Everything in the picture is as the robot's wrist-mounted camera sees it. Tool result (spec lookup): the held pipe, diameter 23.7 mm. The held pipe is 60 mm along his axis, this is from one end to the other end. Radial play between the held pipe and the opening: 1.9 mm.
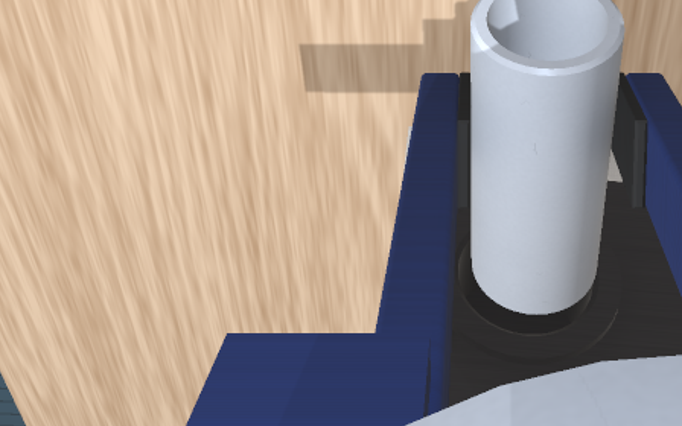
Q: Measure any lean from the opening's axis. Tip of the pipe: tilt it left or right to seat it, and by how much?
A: Left by 6°

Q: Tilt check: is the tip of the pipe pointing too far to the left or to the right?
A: right

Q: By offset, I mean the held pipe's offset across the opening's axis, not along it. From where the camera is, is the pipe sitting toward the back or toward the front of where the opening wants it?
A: front

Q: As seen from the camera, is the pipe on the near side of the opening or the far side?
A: near

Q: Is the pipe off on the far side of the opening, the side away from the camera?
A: No
